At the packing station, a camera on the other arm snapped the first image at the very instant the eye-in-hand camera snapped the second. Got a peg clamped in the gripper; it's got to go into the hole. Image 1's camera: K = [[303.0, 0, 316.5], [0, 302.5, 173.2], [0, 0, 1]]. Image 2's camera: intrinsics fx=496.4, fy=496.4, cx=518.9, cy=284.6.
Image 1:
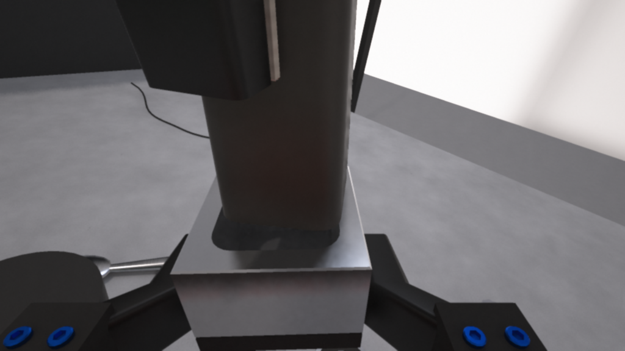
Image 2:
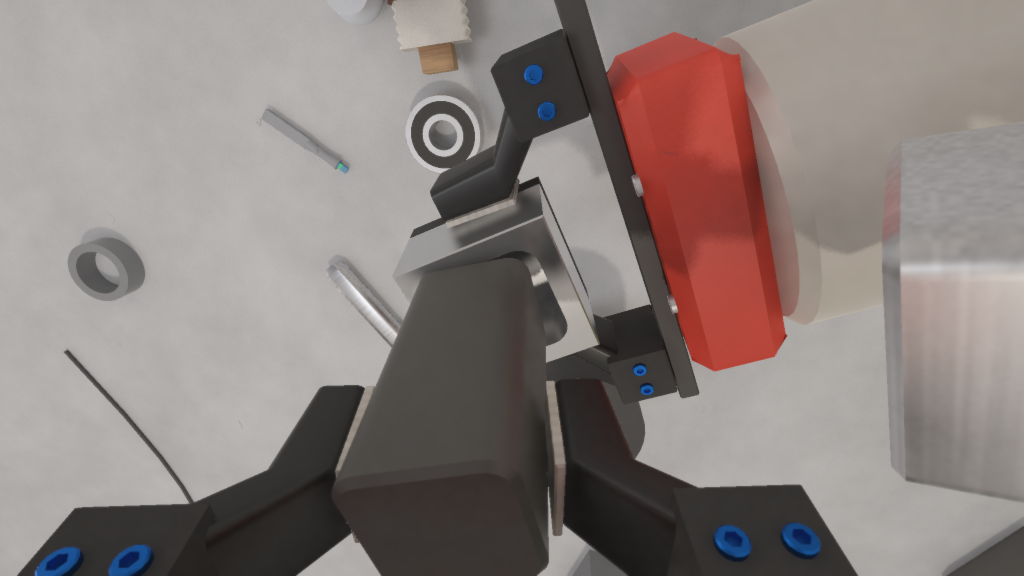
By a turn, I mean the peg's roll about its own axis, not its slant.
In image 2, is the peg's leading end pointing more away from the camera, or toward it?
away

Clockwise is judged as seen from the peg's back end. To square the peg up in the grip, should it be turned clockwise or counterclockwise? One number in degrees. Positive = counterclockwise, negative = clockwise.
-12.5

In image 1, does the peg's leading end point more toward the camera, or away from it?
away

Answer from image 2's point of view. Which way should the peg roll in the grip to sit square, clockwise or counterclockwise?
clockwise
